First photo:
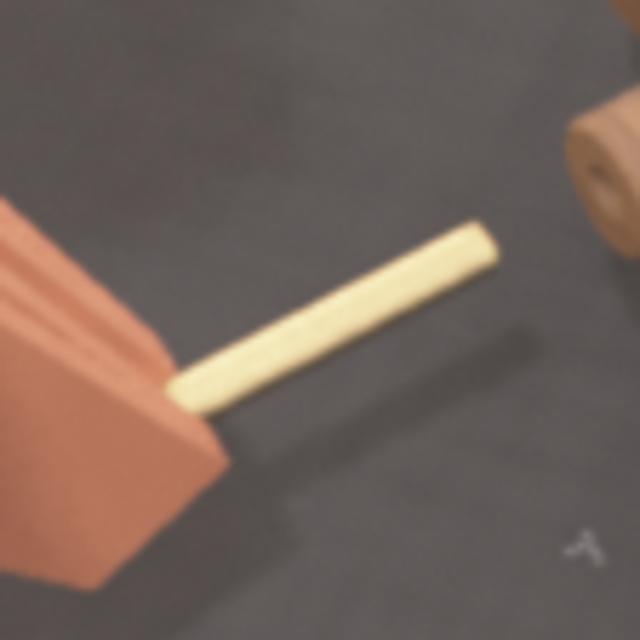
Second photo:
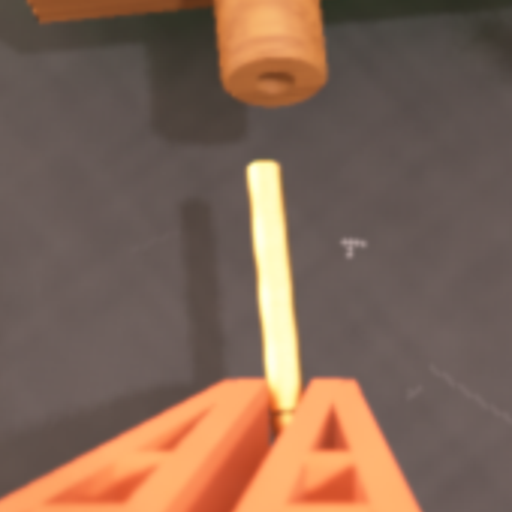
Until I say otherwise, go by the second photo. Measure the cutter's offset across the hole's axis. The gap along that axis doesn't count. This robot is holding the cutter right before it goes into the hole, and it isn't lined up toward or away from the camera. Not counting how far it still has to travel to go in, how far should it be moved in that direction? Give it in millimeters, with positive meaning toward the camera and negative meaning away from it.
+1.6 mm

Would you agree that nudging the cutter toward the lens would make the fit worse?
No

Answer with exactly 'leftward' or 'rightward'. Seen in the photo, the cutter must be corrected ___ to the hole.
rightward

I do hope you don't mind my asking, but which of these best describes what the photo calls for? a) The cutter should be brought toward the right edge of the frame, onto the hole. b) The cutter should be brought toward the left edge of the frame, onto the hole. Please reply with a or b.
a

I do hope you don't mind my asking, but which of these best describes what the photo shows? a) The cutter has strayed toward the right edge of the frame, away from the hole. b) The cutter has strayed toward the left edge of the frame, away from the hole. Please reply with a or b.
b
